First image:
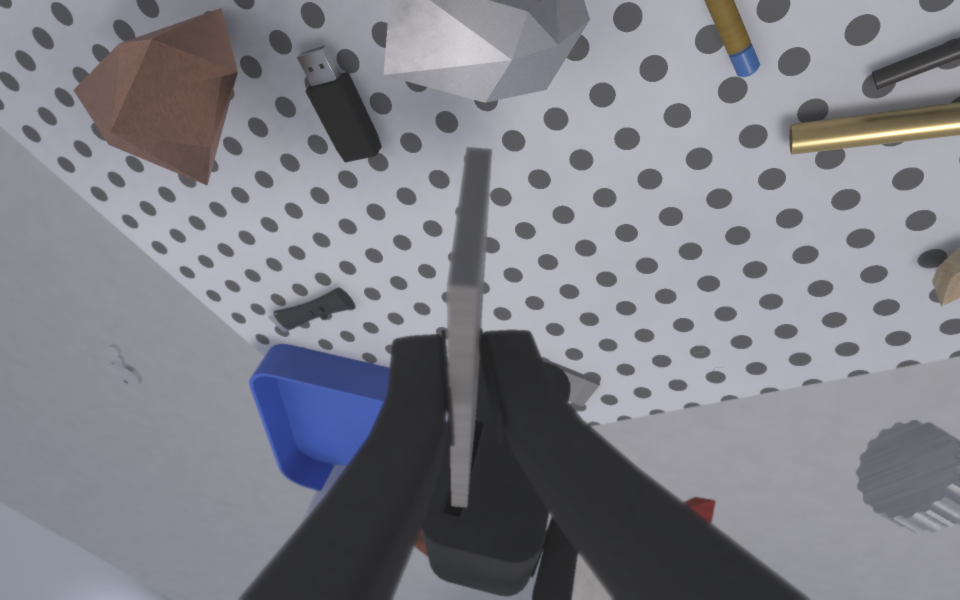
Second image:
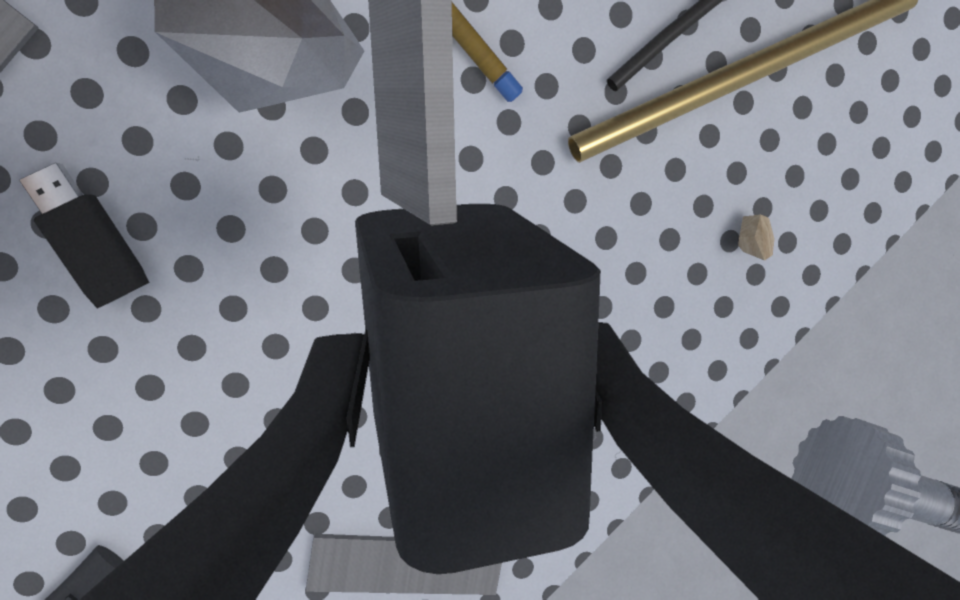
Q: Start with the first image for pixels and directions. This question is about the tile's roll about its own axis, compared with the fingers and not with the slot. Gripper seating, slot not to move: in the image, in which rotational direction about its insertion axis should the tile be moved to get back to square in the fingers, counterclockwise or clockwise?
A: Counterclockwise
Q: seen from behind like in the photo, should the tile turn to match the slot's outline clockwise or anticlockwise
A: clockwise
